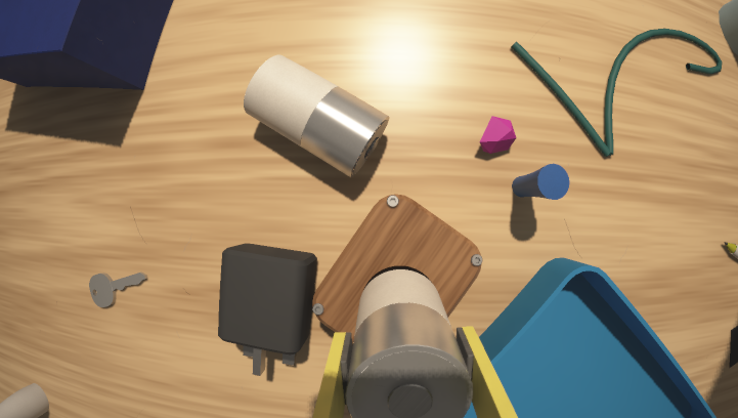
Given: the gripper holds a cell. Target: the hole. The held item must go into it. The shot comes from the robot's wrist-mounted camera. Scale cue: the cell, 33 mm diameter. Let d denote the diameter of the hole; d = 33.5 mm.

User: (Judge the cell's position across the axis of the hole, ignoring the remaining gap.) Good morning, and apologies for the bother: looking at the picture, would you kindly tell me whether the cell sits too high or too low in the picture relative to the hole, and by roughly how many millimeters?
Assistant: Too high, by 1.3 mm

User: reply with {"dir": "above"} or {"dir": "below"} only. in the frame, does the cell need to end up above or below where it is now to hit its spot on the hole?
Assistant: {"dir": "below"}

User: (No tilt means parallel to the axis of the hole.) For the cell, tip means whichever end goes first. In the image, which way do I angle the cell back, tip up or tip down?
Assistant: Tip down
